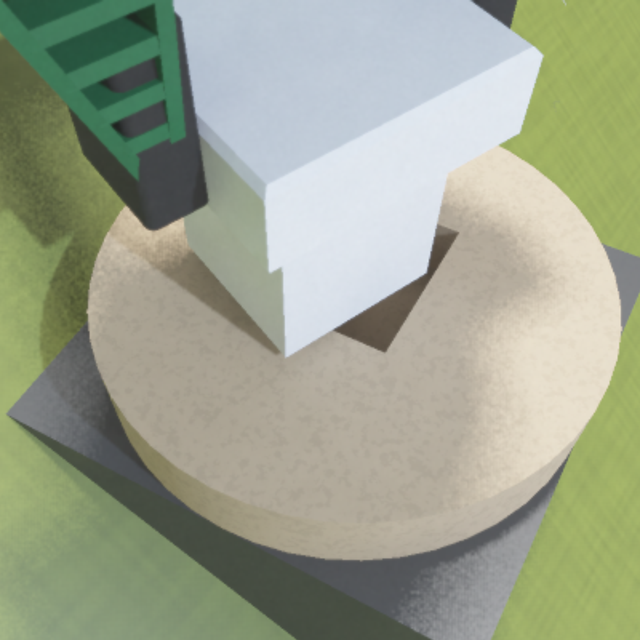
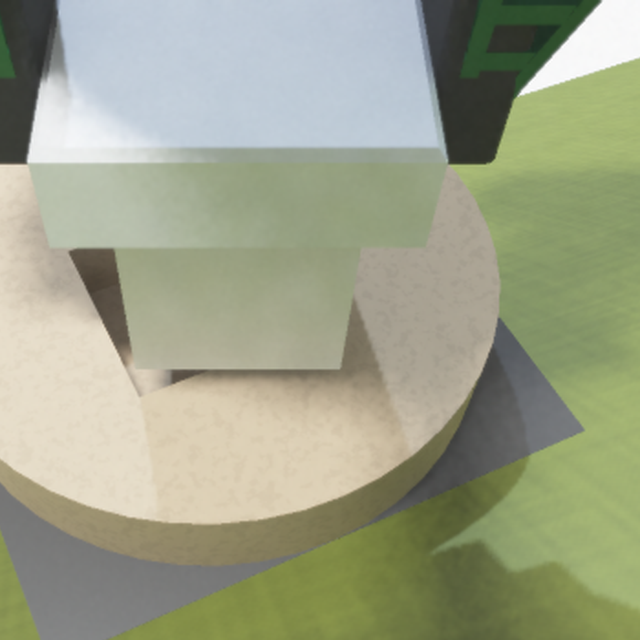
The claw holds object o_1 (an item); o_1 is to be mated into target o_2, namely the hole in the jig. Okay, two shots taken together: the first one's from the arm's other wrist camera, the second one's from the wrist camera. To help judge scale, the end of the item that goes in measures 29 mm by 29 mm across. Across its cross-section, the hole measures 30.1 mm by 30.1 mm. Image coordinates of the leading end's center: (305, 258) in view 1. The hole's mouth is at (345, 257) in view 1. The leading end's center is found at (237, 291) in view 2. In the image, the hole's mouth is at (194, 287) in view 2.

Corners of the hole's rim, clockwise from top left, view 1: (310, 176), (459, 232), (385, 353), (225, 284)
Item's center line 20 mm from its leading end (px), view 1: (305, 165)
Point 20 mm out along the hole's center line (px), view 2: (185, 186)
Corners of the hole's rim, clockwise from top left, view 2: (67, 251), (241, 191), (327, 324), (139, 397)
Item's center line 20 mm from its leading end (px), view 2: (237, 184)
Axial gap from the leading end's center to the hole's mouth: 2 mm
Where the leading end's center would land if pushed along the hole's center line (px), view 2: (237, 299)
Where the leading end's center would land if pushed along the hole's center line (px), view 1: (305, 266)
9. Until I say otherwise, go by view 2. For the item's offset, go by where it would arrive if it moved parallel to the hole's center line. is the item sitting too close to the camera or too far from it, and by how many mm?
too close to the camera, 3 mm
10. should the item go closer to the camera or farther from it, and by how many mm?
farther from the camera, 3 mm
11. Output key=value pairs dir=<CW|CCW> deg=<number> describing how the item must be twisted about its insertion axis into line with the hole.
dir=CCW deg=25
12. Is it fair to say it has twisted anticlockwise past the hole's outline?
No
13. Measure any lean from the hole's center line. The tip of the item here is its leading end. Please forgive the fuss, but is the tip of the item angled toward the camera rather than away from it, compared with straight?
Yes
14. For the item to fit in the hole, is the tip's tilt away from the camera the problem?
No
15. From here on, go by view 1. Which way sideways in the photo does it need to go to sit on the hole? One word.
right
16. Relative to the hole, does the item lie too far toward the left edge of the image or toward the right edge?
It lies too far toward the left edge.
